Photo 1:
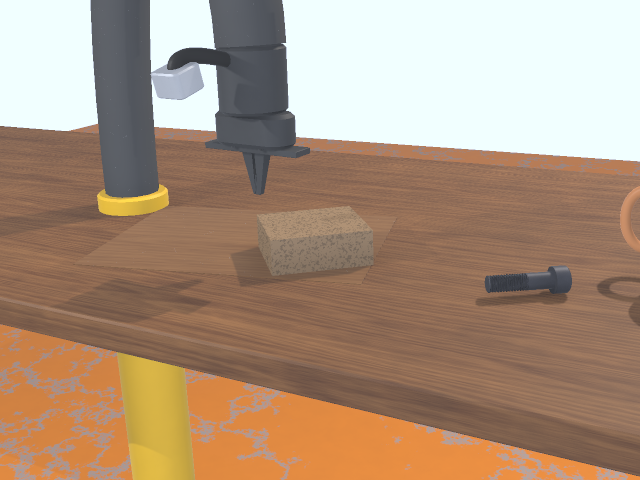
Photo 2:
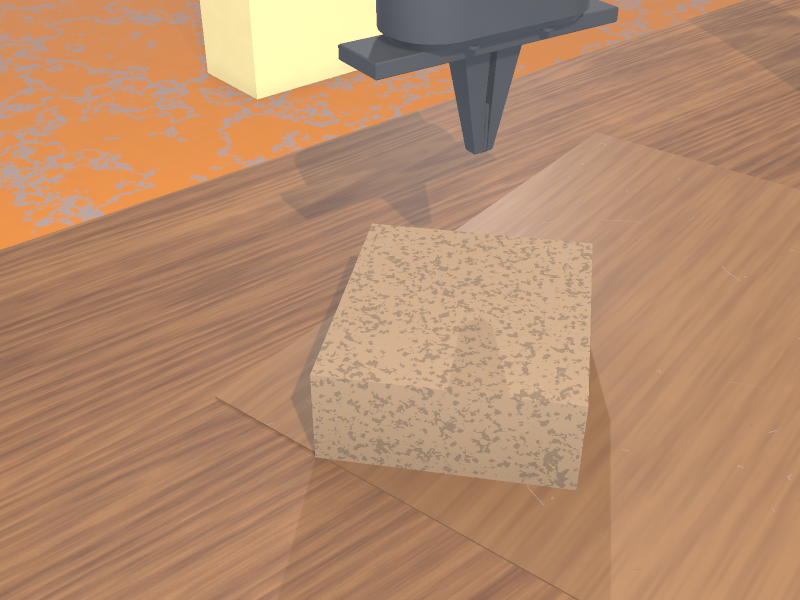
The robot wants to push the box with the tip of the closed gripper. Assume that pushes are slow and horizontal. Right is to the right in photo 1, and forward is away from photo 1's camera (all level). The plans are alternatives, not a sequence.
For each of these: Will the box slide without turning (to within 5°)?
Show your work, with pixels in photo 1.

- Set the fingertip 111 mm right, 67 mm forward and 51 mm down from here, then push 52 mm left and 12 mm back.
Center of mass: (313, 238)
Path: (366, 220) to (318, 224)
Looking along the push, its line passes 38 mm right of the center of mass.
Pushing on the right turns it counterclockwise.
Answer: No

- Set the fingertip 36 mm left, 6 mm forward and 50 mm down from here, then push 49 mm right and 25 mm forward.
Center of mass: (313, 238)
Path: (226, 240) to (276, 232)
Looking along the push, its line passes 32 mm left of the center of mass.
Pushing on the left turns it clockwise.
Answer: No

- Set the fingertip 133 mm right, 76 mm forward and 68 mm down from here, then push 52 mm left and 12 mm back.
Center of mass: (313, 238)
Path: (385, 231) to (339, 235)
Looking along the push, its line passes 42 mm right of the center of mass.
Pushing on the right turns it counterclockwise.
Answer: No

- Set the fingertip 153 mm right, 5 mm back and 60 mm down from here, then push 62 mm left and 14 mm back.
Center of mass: (313, 238)
Path: (412, 248) to (351, 254)
Looking along the push, its line passes 42 mm left of the center of mass.
Pushing on the left turns it clockwise.
Answer: No

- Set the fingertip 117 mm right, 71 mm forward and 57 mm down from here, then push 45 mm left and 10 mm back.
Center of mass: (313, 238)
Path: (371, 223) to (330, 227)
Looking along the push, its line passes 40 mm right of the center of mass.
Pushing on the right turns it counterclockwise.
Answer: No

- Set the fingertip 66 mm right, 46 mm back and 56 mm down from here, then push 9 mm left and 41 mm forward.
Center of mass: (313, 238)
Path: (327, 261) to (317, 247)
The line of the push goes through the center of mass.
That leaves almost no lever to turn it.
Answer: Yes

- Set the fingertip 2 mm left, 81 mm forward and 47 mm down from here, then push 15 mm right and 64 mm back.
Center of mass: (313, 238)
Path: (264, 215) to (274, 233)
Looking along the push, its line passes 38 mm right of the center of mass.
Pushing on the right turns it counterclockwise.
Answer: No

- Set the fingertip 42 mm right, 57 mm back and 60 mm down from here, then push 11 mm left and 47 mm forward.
Center of mass: (313, 238)
Path: (301, 269) to (291, 253)
Looking along the push, its line passes 27 mm left of the center of mass.
Pushing on the left turns it clockwise.
Answer: No
